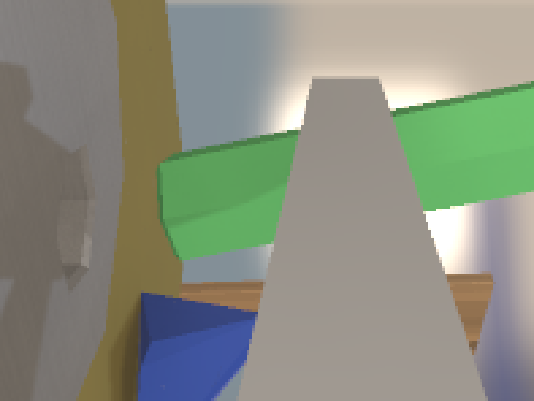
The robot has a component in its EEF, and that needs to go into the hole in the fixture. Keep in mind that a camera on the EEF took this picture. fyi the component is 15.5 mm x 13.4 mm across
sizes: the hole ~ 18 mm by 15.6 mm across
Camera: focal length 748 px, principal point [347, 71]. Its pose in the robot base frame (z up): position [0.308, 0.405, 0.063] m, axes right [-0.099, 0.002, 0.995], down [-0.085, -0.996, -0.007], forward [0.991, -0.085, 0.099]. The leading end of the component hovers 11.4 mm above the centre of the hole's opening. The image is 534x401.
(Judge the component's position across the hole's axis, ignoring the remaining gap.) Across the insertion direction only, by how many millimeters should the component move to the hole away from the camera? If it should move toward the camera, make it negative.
-4.0 mm

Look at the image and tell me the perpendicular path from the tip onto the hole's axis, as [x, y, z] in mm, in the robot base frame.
[-4.1, 0.2, 0.0]

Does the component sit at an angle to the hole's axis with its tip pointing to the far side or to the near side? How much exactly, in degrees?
far side, 8°

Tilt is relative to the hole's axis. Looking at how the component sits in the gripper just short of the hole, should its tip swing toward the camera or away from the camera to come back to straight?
Its tip should swing 8° toward the camera.

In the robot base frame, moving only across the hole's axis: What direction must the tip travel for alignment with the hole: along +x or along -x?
-x

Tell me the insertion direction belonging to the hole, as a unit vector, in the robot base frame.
[0.00, 0.00, -1.00]

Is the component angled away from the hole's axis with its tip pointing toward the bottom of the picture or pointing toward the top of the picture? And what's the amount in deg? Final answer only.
down, 10°

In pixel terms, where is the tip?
[171, 206]

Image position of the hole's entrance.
[78, 215]

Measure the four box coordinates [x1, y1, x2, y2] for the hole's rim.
[59, 152, 93, 283]

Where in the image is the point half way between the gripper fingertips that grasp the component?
[345, 144]

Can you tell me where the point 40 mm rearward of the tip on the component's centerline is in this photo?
[457, 149]

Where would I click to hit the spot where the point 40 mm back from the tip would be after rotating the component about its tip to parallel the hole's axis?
[456, 199]

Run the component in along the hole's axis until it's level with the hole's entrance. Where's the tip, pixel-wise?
[86, 208]
